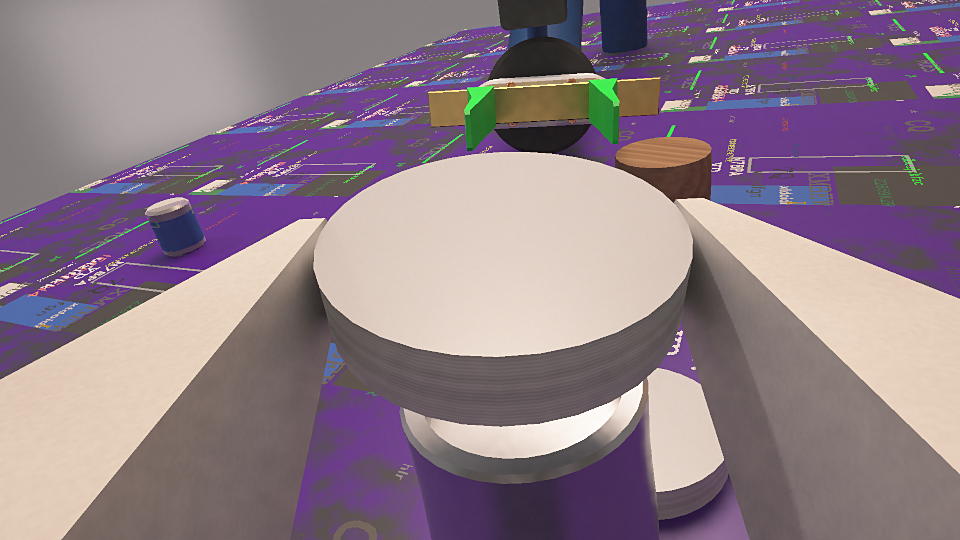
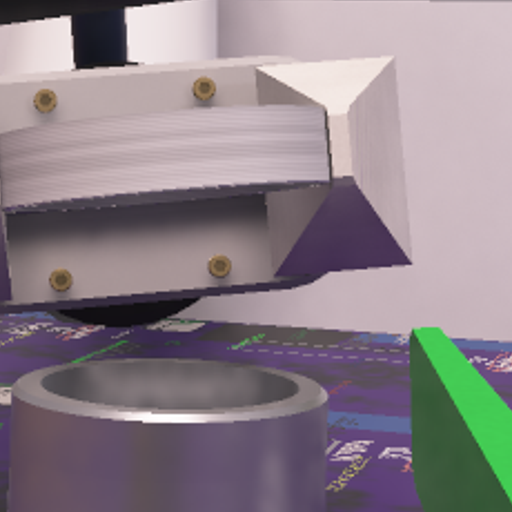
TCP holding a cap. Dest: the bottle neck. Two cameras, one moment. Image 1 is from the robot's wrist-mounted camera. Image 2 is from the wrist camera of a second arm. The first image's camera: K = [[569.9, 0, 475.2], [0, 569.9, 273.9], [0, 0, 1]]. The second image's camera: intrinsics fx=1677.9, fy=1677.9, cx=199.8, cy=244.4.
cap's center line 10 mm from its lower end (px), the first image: (499, 240)
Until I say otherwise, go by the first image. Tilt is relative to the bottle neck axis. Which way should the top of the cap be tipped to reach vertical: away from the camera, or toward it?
away
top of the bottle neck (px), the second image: (170, 383)
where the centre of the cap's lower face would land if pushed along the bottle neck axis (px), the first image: (524, 424)
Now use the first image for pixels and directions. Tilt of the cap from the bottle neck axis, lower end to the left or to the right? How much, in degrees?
left, 5°
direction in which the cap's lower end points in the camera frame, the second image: [0.09, 1.00, 0.00]
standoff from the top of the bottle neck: 29.3 mm
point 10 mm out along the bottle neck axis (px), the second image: (171, 322)
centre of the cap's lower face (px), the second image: (165, 197)
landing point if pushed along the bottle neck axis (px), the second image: (161, 370)
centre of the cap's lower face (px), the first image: (502, 292)
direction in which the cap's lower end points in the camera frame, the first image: [0.07, 0.81, 0.58]
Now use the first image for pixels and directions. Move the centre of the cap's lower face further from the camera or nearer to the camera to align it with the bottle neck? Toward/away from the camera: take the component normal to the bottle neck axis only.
further
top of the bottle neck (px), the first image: (519, 379)
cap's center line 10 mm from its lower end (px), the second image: (160, 138)
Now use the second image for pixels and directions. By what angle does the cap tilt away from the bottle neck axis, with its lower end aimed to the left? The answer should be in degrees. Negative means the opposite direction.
-6
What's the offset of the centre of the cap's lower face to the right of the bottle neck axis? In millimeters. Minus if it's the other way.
-1.5
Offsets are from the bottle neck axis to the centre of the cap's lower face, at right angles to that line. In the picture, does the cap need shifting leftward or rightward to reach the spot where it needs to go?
It needs shifting rightward.
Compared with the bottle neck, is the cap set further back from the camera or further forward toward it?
Further back
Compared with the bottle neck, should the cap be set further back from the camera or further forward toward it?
Further forward
